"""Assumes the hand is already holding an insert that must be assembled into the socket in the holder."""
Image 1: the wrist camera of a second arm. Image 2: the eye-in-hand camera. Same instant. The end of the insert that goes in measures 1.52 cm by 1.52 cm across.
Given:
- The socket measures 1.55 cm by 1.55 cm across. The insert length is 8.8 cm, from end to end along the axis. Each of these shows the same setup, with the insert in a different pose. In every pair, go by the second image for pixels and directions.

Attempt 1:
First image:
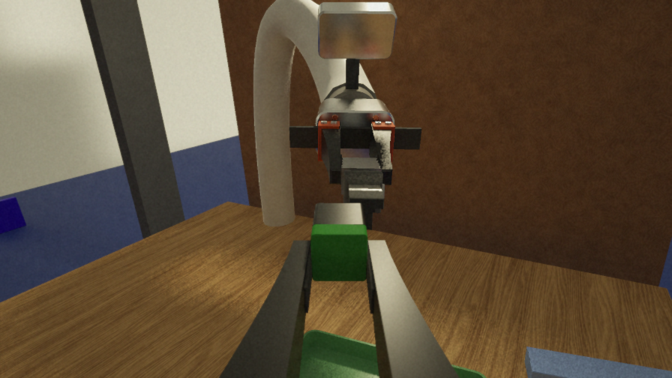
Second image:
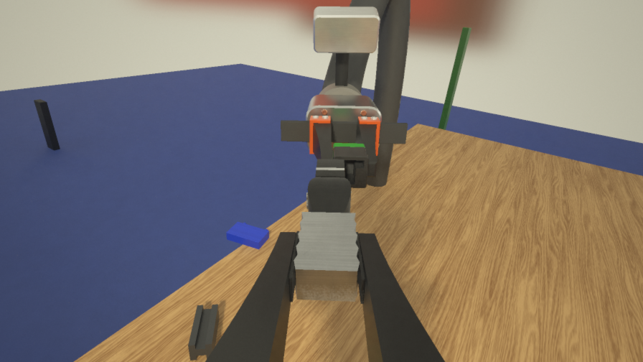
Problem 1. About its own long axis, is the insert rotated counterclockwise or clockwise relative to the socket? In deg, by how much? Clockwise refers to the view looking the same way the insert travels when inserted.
1° counterclockwise

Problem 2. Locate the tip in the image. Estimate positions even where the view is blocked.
(330, 170)

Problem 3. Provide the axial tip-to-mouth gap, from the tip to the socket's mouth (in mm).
4

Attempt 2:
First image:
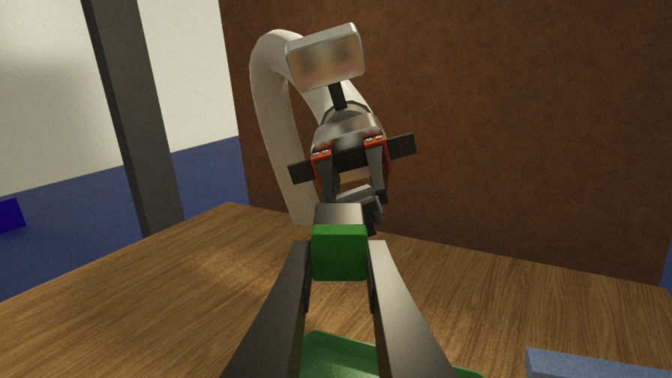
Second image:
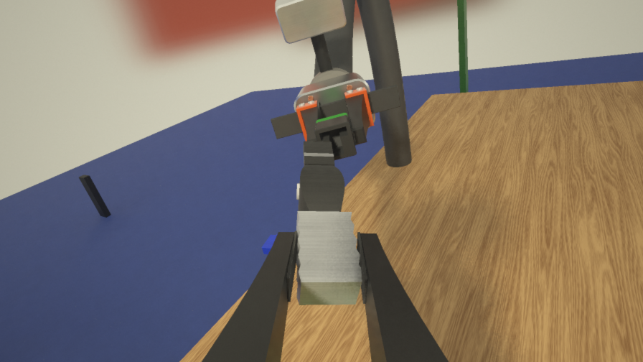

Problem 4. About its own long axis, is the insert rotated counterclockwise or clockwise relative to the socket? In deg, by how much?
20° clockwise

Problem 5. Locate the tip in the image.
(316, 152)

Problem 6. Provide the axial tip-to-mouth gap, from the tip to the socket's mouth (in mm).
5
